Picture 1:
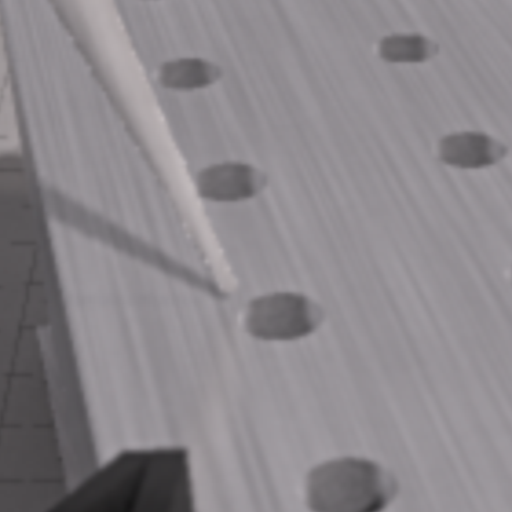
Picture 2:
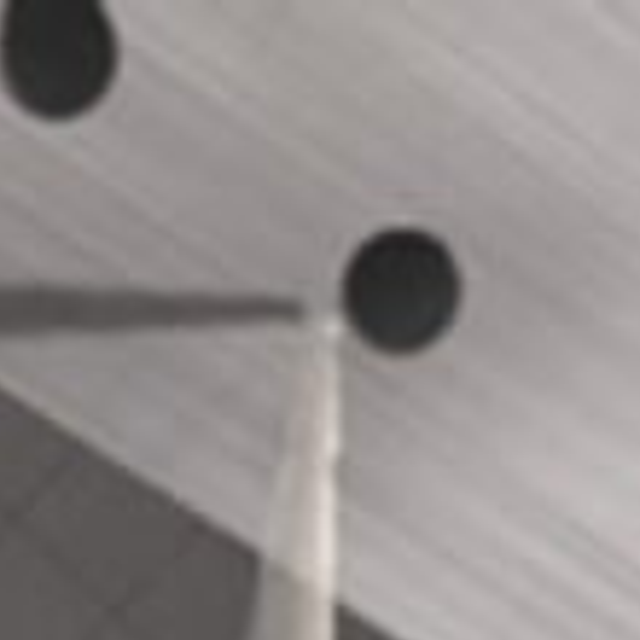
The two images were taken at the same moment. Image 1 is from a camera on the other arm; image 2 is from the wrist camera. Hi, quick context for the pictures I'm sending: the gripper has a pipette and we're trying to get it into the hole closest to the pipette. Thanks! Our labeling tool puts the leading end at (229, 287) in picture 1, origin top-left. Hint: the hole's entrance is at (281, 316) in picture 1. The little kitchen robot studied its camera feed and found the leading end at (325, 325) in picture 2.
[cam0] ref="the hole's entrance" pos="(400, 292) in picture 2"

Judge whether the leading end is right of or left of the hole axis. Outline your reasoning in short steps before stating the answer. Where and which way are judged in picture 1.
Leading end at (229, 287), hole at (281, 316)
Gap along the axis ≈ 1.6 mm
Pushed straight in, it lands at (231, 304)
Its miss has a component of 48.9 px left
Scale that way ≈ 12.11 px/mm
Offset = 48.9 / 12.11 = 4.0 mm
Final answer: left

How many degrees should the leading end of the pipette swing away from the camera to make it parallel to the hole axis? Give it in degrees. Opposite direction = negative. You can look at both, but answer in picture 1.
-8

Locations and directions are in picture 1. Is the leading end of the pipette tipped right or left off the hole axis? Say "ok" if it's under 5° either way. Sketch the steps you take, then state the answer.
Leading end at (229, 287)
20 mm back along its center line: (132, 98)
If it were straight, that would be at (210, 65)
The difference has a component of 79.9 px left
At about 13.45 px/mm, that's 79.9 / 13.45 = 5.9 mm
Its tail end leans asin(5.9 / 20) = 17° that way, so its leading end points right
Final answer: right

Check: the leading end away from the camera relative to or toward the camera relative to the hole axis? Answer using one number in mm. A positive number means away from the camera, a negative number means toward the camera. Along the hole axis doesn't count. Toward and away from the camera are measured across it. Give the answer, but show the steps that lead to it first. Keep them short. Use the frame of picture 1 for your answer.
Picture 1: leading end at (229, 287), hole at (281, 316)
Picture 2: leading end at (325, 325), hole at (400, 292)
Let g be the gap along the axis, d the offset away from picture 1's camera, and s the offset to the right in picture 1
s ≈ -4.0 mm
In picture 1 it looks 2.6 mm out along the axis: 0.83 g + 0.55 d + 0.01 s = 2.6
In picture 2 it looks 0.1 mm out along the axis: 0.21 g - 0.87 d - 0.45 s = 0.1
Solving: g = 1.6 mm, d = 2.3 mm
Final answer: 2.3
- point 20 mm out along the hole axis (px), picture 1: (266, 96)
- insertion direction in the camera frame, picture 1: [-0.02, 0.79, 0.61]
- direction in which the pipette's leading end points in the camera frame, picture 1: [0.26, 0.64, 0.72]
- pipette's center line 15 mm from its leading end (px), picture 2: (307, 476)
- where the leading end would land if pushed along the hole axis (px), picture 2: (323, 319)

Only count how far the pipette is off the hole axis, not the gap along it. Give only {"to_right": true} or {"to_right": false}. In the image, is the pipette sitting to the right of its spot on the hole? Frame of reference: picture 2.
{"to_right": false}
